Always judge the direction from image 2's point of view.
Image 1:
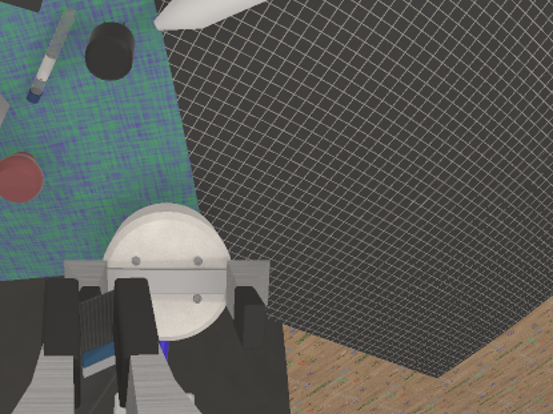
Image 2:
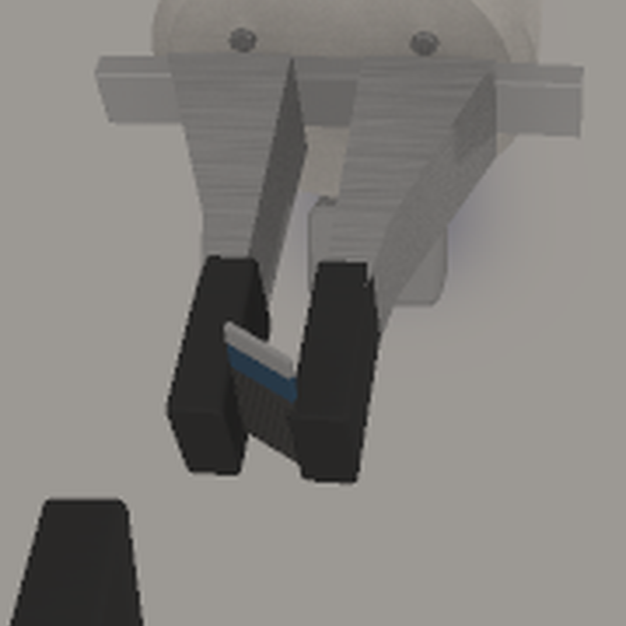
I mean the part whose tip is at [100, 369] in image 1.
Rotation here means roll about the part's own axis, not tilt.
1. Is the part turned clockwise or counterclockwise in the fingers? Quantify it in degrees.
28° clockwise
